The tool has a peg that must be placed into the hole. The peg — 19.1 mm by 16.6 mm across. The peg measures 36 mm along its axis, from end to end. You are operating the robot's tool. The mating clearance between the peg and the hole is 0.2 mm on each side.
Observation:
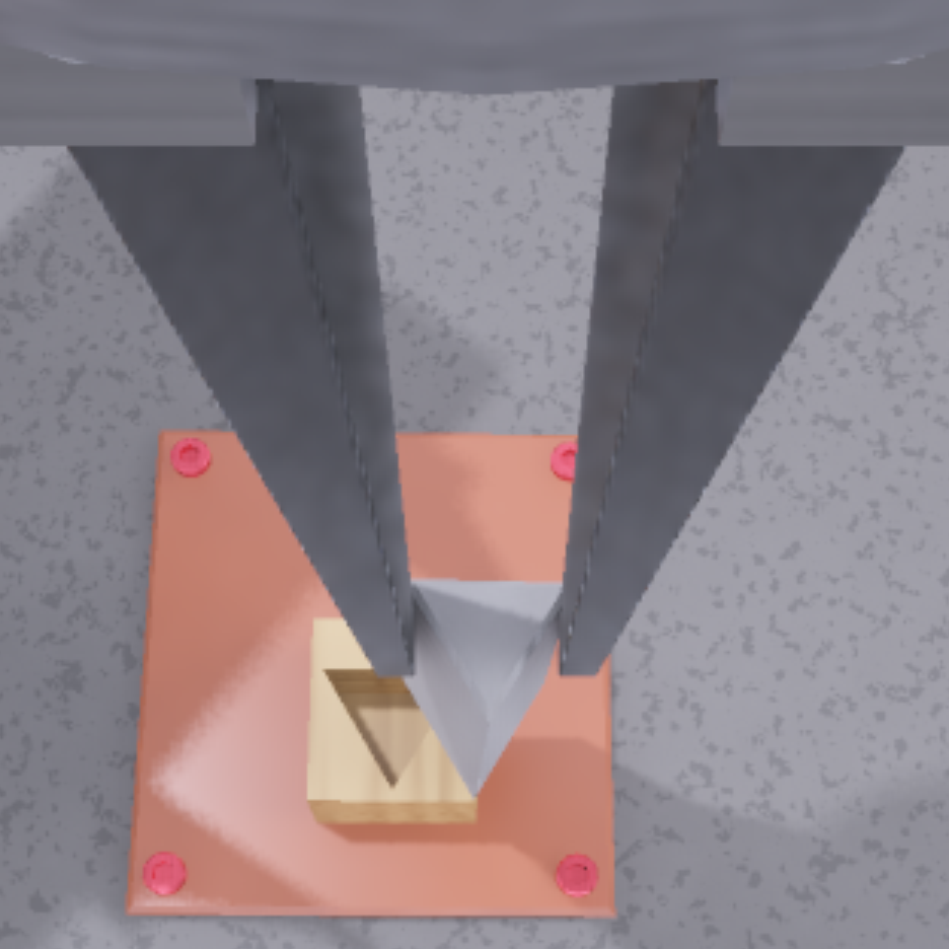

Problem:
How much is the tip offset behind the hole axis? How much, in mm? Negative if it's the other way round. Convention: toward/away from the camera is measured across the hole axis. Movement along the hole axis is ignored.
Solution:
-3
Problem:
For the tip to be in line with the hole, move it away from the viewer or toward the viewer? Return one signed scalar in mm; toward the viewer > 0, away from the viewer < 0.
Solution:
-3
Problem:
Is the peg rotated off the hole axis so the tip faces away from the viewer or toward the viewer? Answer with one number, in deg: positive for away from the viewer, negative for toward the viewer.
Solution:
0
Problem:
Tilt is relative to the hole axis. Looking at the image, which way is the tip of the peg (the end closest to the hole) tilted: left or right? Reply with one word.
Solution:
left
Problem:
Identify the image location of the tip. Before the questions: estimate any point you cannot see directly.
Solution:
(473, 721)
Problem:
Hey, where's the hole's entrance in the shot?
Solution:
(393, 708)
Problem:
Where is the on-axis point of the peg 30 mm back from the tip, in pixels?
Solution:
(486, 643)
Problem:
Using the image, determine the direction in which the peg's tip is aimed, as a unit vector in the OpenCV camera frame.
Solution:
[-0.06, 0.26, 0.96]
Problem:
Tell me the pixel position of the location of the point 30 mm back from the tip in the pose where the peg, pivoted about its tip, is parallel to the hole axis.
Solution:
(477, 643)
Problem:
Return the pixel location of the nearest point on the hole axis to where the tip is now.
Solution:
(393, 704)
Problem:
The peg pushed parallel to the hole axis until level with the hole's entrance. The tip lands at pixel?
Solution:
(473, 725)
